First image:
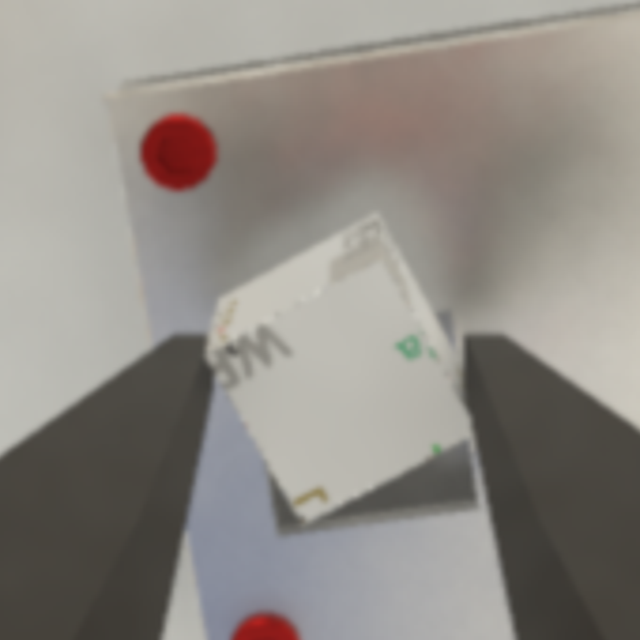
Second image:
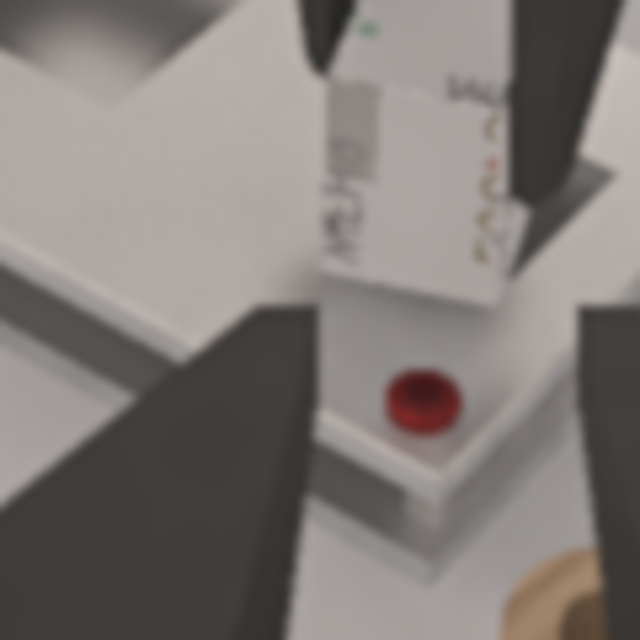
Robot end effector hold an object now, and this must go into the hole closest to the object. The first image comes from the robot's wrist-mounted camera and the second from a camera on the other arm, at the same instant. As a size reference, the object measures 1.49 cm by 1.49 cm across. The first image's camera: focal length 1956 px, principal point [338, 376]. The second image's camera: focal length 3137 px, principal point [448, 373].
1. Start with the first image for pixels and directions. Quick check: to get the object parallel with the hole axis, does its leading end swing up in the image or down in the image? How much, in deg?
0 degrees

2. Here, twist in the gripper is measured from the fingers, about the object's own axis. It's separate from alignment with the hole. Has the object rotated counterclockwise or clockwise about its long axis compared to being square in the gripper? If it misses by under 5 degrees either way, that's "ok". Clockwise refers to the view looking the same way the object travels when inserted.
Counterclockwise

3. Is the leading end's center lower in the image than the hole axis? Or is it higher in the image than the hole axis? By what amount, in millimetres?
Higher, 8 mm

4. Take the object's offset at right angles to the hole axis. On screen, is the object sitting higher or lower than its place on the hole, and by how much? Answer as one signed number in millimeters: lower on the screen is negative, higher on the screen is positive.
+8 mm

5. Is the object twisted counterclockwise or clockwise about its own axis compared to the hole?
Counterclockwise

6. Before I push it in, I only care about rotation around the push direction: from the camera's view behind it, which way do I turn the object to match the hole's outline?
Clockwise
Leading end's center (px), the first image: [341, 332]
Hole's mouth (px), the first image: [362, 425]
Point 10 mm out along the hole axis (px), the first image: [359, 458]
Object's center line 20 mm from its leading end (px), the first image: [341, 391]
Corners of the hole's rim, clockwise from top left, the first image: [243, 340], [450, 310], [479, 509], [277, 537]
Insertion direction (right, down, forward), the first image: [0.04, -0.24, 0.97]
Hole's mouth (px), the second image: [479, 183]
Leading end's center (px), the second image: [430, 232]
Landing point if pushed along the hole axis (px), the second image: [429, 237]
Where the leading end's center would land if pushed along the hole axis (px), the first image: [341, 331]
